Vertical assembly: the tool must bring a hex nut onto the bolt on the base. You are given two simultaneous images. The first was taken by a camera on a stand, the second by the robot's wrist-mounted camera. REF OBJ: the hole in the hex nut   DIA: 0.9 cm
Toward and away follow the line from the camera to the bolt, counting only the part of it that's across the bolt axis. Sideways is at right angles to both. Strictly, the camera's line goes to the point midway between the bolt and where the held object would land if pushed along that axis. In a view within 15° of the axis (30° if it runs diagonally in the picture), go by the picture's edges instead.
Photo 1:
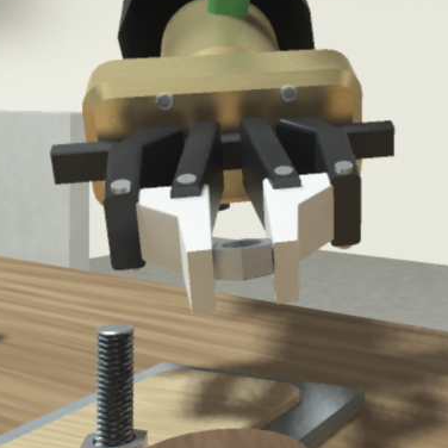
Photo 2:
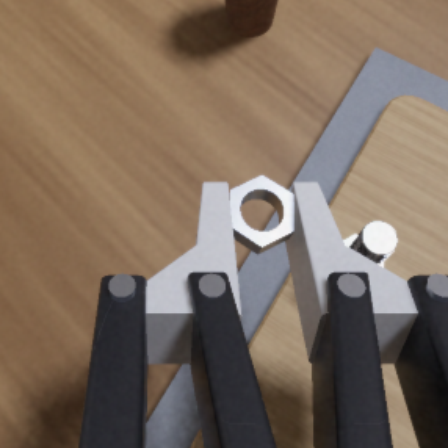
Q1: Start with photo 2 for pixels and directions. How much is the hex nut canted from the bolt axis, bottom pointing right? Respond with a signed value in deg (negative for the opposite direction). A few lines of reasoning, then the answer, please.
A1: Bottom at (257, 219)
10 mm back along its center line: (264, 205)
If it were straight, that would be at (260, 205)
The difference has a component of 3.3 px right
At about 5.22 px/mm, that's 3.3 / 5.22 = 0.6 mm
Its tail end leans asin(0.6 / 10) = 3° that way, so its bottom points left
Answer: -3
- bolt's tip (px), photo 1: (115, 327)
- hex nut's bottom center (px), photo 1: (244, 273)
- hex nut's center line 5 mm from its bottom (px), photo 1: (242, 251)
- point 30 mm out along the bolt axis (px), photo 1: (116, 190)
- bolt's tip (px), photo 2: (379, 237)
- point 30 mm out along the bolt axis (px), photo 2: (418, 193)
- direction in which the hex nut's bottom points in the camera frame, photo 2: [0.00, 0.47, 0.88]
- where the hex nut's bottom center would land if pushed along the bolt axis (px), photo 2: (254, 233)
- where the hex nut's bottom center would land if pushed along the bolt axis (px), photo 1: (244, 322)

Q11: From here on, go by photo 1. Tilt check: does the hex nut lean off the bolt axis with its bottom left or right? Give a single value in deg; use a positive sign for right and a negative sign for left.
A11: 4

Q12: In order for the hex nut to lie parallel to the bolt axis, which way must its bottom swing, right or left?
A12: left
